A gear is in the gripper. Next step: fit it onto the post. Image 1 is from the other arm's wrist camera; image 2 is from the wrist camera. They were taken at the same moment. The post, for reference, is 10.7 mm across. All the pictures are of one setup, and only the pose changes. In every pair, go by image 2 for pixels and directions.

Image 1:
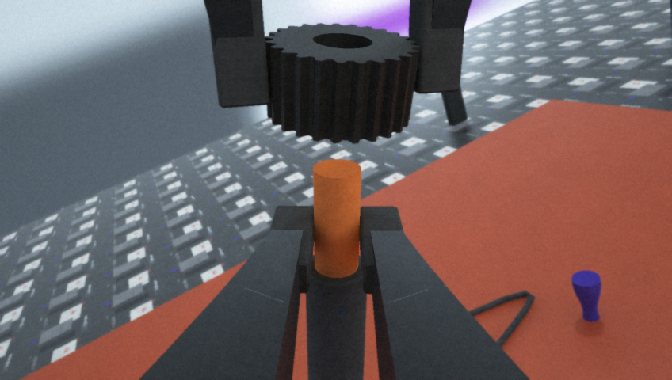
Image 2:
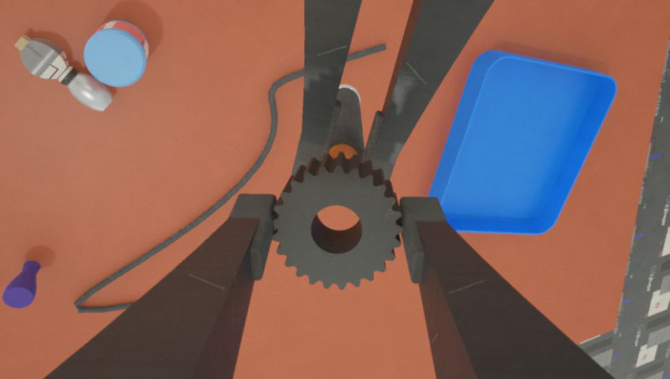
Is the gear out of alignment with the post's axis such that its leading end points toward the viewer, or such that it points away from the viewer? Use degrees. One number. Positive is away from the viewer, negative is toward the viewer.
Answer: 6
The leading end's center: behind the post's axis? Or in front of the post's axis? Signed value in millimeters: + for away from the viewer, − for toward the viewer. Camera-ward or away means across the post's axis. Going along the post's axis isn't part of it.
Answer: 0.3
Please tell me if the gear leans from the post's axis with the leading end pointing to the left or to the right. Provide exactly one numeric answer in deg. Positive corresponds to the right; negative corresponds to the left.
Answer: 2
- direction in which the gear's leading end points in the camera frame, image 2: [0.05, -0.28, 0.96]

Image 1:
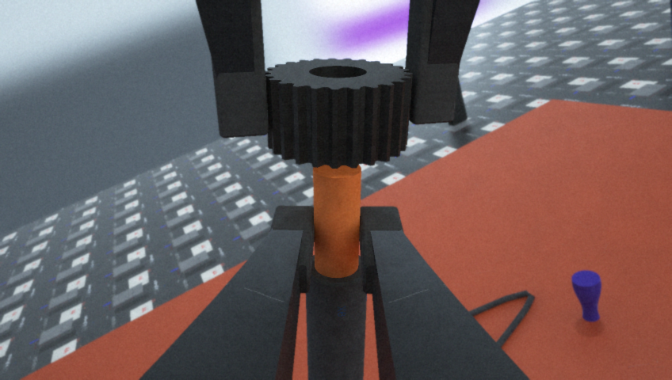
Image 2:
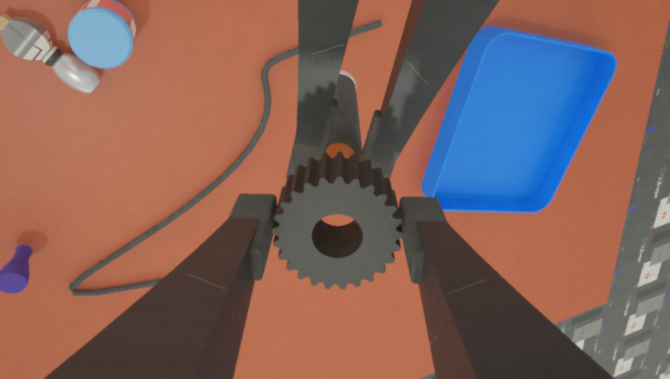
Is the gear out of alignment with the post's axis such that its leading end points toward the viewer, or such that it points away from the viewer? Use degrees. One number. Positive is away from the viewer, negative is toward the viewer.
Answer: 0
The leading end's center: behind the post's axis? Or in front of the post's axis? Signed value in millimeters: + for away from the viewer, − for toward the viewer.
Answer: 0.0
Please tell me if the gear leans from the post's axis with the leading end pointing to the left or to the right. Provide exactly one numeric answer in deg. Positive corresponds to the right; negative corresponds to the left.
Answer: 0
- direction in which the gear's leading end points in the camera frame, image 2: [0.01, -0.43, 0.90]

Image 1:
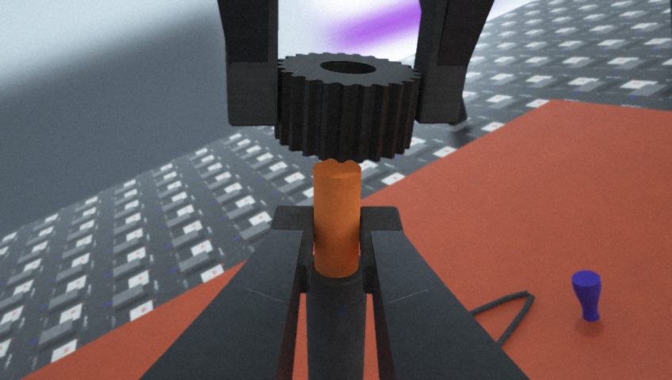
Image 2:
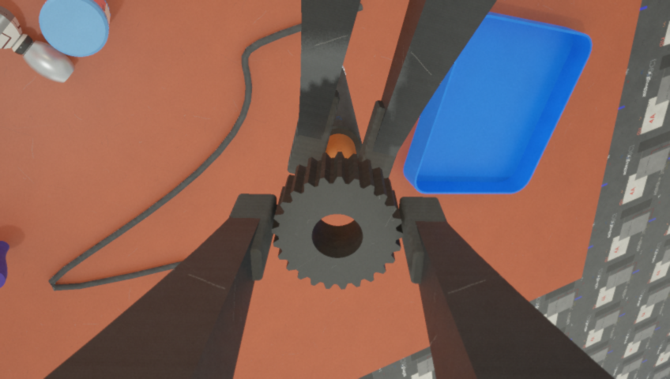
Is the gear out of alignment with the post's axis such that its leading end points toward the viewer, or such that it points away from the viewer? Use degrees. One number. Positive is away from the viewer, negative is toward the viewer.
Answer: 2
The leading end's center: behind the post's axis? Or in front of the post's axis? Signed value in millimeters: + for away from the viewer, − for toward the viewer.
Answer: 1.6
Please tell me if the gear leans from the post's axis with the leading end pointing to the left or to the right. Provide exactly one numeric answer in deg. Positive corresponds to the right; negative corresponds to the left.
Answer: 3
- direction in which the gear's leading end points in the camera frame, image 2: [0.01, -0.43, 0.90]

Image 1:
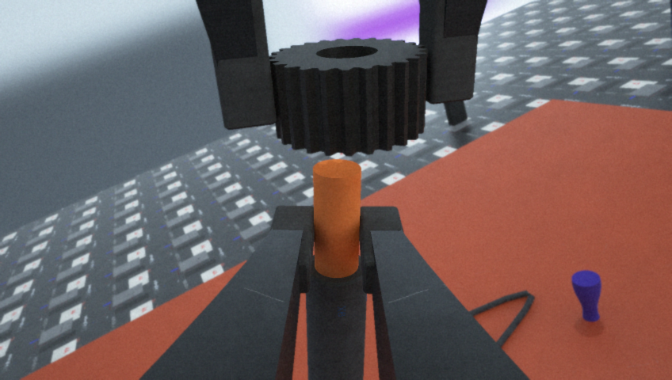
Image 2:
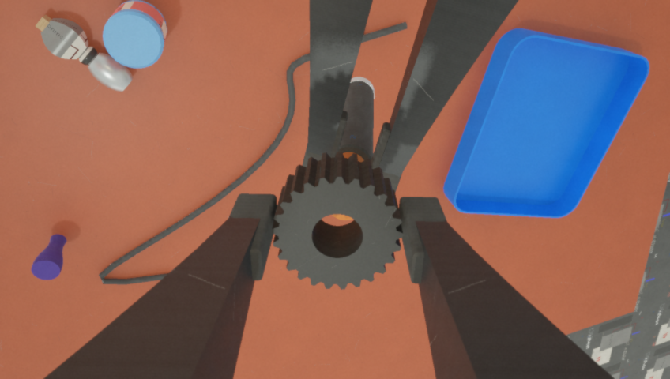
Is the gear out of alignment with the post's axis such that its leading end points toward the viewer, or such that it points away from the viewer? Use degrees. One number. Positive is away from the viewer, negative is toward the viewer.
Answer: 1
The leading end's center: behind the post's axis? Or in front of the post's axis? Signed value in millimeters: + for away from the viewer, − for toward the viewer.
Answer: -5.0
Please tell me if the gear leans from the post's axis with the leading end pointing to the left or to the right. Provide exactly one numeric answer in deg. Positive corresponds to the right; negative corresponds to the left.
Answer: -3
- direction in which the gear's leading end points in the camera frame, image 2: [0.01, -0.43, 0.90]

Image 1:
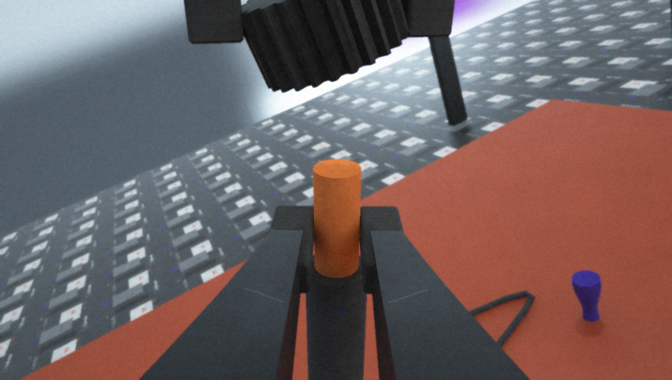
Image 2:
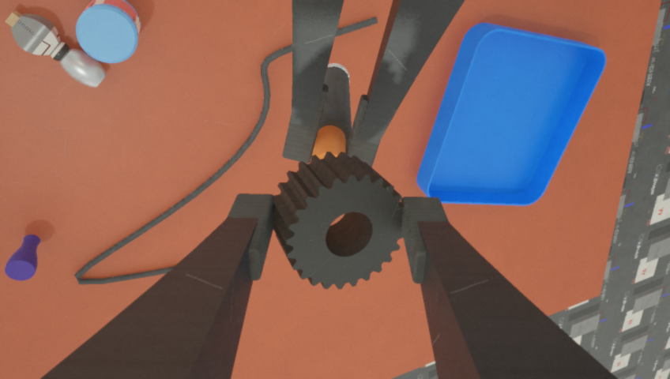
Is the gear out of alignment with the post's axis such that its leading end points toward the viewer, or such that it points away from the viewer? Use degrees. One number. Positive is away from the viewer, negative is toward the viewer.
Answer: 2
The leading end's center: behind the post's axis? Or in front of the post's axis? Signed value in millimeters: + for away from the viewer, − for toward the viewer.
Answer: -0.2
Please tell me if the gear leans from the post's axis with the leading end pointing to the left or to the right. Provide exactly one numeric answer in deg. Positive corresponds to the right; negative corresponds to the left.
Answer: -22
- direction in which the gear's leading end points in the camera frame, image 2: [-0.36, -0.40, 0.84]

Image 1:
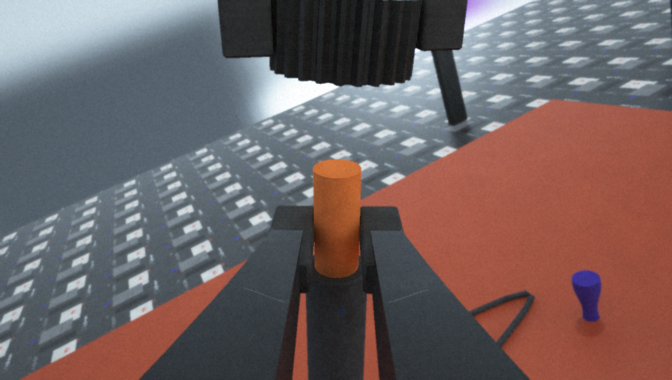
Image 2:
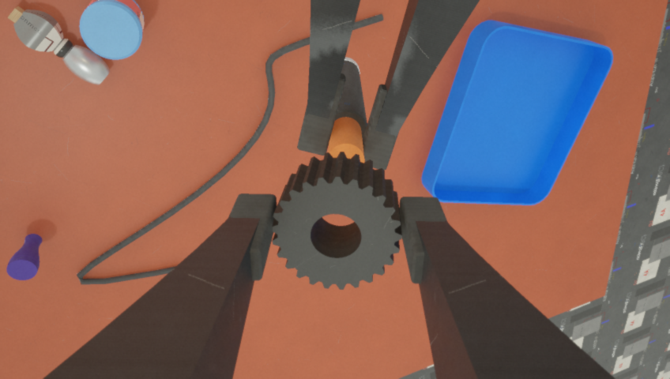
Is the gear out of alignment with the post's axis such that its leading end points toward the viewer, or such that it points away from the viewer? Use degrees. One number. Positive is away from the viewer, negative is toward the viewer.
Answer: 0
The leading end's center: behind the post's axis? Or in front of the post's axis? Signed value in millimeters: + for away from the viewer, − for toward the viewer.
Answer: 4.0
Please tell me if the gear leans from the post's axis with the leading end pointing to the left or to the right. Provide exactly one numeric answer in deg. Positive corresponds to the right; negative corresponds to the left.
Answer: 4
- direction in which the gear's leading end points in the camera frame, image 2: [0.08, -0.43, 0.90]
